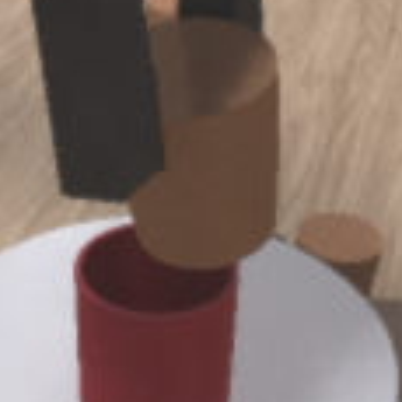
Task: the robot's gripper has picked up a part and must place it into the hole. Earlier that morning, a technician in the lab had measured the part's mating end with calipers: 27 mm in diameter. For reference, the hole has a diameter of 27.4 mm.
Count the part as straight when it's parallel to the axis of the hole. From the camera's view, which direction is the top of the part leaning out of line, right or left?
Left

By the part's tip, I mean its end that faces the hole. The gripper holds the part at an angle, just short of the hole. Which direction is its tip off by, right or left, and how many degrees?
Right, 8.0 degrees

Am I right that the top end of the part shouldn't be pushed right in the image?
No

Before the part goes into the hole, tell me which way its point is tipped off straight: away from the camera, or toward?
Away

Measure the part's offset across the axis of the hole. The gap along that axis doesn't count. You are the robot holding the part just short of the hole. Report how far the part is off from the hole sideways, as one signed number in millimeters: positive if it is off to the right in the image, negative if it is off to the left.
+8.4 mm

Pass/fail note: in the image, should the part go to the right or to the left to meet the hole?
To the left

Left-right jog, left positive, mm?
8.4 mm

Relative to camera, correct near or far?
Far

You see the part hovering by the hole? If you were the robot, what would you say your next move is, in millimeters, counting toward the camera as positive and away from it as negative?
-3.3 mm
